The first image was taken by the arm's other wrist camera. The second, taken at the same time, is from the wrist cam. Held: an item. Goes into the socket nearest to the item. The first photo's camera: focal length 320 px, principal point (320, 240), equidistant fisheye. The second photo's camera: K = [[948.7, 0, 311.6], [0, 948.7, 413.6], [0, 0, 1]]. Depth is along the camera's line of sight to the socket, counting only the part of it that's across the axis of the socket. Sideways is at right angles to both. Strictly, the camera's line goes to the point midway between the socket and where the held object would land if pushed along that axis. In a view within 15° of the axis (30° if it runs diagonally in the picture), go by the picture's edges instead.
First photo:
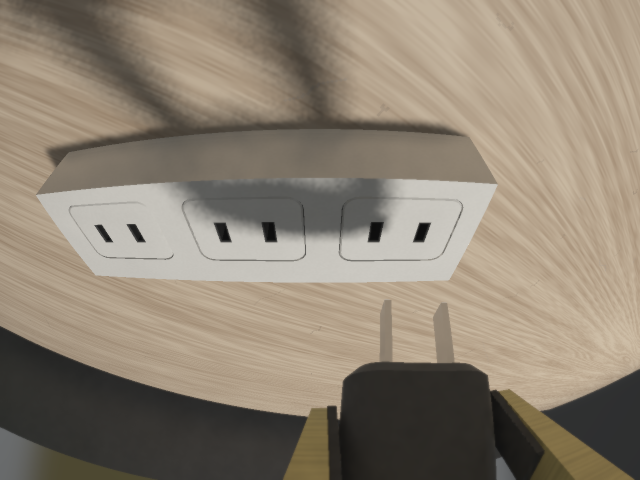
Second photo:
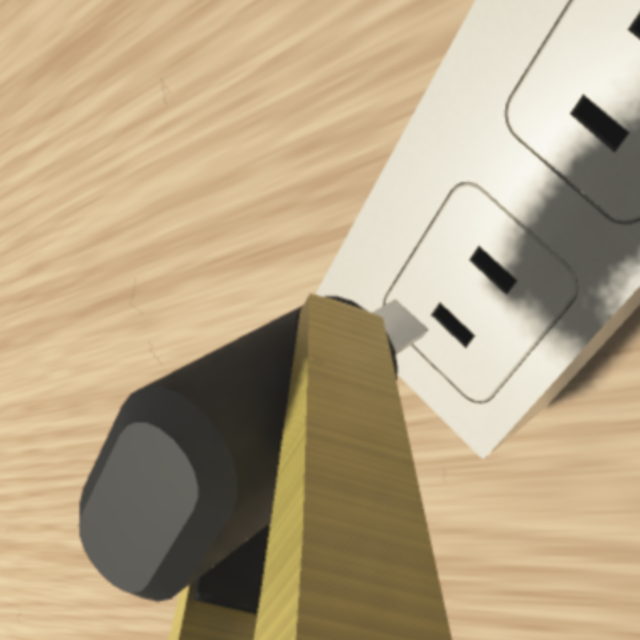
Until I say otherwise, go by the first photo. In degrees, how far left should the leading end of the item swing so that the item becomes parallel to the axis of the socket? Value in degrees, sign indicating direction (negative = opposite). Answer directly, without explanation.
5
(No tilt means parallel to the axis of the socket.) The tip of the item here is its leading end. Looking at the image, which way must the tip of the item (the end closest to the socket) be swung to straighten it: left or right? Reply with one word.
left
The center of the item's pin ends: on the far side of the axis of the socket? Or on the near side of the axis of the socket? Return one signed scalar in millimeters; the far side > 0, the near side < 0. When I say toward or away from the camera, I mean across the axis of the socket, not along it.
0.2
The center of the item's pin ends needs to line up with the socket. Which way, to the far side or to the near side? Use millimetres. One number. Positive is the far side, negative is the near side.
-0.2
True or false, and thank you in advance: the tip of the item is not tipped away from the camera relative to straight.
False
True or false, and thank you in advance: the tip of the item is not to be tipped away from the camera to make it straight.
True
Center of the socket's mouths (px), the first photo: (399, 232)
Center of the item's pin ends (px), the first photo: (413, 307)
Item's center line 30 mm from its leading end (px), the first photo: (418, 443)
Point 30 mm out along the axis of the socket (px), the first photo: (418, 339)
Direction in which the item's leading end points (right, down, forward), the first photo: [0.10, -0.73, 0.68]
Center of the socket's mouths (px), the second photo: (472, 298)
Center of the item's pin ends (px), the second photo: (388, 348)
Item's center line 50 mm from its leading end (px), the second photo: (141, 507)
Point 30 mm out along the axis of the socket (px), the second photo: (355, 370)
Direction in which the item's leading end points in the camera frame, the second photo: [0.56, -0.38, 0.73]
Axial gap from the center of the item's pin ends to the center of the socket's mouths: 22.1 mm
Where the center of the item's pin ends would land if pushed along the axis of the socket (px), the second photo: (471, 297)
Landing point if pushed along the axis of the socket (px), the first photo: (398, 233)
